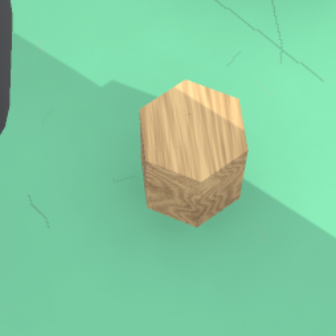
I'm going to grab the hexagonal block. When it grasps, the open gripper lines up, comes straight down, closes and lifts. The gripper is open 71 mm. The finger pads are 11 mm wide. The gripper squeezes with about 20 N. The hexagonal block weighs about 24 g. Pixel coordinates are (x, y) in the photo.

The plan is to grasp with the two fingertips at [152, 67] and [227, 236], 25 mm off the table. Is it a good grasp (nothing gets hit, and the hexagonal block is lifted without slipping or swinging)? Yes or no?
Yes
